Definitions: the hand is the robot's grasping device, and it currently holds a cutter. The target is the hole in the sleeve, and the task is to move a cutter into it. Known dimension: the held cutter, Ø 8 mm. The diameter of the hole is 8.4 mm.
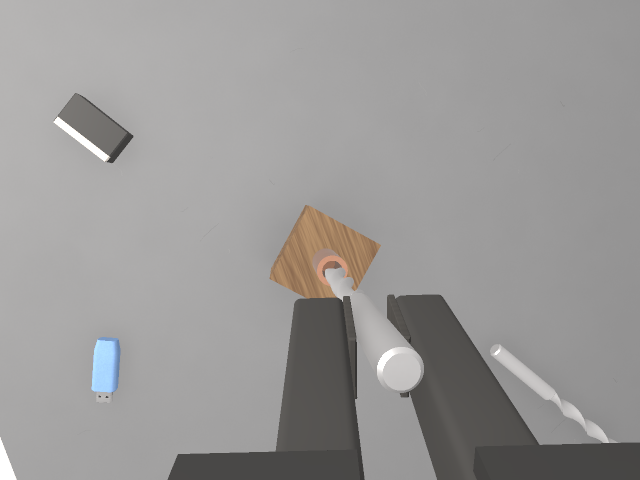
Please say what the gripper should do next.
It's lined up and straight, so slide it straight in.
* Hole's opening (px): [332, 270]
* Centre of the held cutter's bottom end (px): [334, 273]
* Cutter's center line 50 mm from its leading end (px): [354, 303]
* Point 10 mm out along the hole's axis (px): [335, 275]
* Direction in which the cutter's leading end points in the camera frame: [-0.07, -0.10, 0.99]
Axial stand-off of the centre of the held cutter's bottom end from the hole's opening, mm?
Can't tell exactly from nearly end-on: roughly 0 to 18 mm. A side view would help.
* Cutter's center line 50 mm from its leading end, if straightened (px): [356, 303]
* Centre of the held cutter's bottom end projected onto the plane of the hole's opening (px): [332, 270]
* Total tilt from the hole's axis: 1 degree
